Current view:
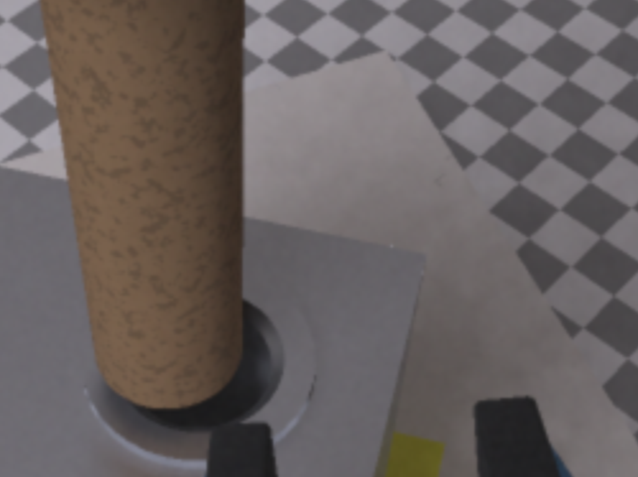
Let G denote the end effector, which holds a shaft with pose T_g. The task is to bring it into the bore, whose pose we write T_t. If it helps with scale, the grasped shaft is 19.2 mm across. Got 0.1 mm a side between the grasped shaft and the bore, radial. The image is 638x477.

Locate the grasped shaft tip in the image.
(168, 345)

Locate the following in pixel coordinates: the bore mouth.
(199, 358)

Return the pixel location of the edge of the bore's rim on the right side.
(272, 354)

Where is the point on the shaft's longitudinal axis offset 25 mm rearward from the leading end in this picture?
(159, 224)

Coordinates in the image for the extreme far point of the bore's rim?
(195, 298)

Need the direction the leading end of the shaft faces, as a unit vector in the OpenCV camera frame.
[0.02, 0.56, 0.83]

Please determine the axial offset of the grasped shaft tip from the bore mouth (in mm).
4

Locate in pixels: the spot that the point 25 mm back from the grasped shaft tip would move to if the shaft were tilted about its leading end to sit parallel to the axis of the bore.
(159, 224)

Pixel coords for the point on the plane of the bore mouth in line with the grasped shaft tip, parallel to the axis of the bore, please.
(169, 363)

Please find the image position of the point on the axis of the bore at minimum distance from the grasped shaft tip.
(198, 339)

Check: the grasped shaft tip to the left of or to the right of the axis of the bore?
Left

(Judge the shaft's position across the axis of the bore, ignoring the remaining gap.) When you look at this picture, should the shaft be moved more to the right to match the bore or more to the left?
right

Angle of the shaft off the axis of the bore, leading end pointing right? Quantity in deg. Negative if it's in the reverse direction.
0
